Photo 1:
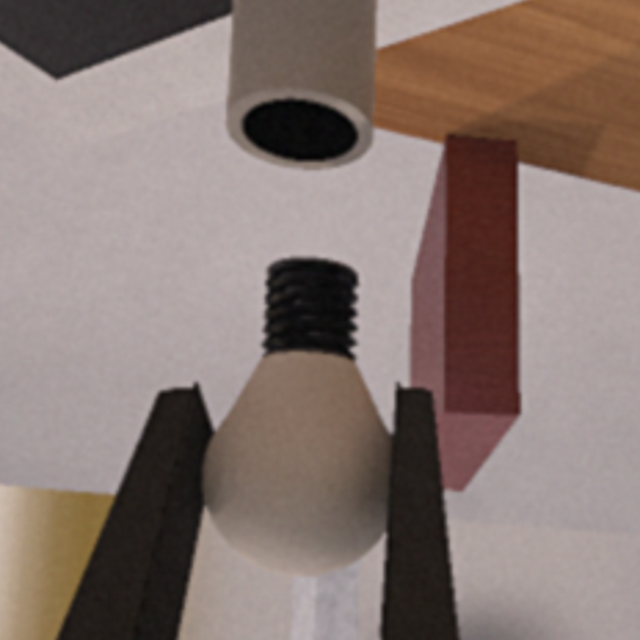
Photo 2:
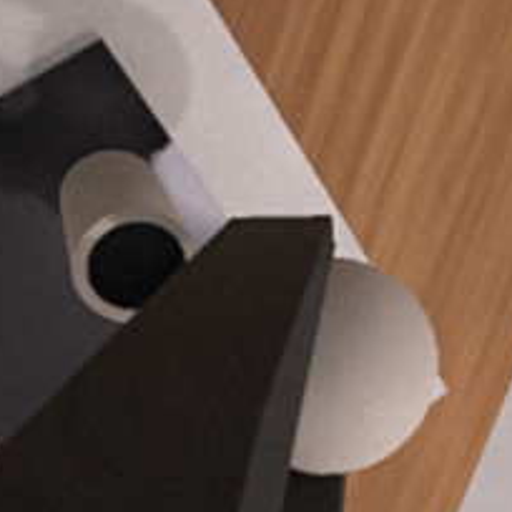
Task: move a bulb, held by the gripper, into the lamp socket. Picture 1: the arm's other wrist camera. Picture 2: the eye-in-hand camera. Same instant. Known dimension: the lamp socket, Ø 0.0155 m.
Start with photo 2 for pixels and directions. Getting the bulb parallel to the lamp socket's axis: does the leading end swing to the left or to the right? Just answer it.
Right
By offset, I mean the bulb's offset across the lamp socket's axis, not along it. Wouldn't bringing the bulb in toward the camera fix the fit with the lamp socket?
Yes
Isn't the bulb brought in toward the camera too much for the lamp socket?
No
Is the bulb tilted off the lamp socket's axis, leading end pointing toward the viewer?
Yes
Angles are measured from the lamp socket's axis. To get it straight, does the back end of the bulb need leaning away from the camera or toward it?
Toward the camera
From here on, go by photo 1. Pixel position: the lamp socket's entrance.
(300, 132)
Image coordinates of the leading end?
(312, 271)
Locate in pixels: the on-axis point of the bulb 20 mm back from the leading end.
(307, 404)
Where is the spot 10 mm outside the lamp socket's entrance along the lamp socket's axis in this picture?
(297, 200)
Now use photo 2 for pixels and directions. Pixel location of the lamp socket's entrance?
(137, 266)
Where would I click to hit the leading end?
(255, 279)
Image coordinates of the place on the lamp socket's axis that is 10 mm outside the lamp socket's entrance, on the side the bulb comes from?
(145, 289)
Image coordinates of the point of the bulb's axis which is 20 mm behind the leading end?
(301, 330)
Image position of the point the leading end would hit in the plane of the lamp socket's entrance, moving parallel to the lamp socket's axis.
(238, 252)
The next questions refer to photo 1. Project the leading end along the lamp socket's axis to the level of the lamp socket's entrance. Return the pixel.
(316, 192)
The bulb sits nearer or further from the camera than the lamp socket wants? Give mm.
Further, 16.2 mm.
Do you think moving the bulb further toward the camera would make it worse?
No
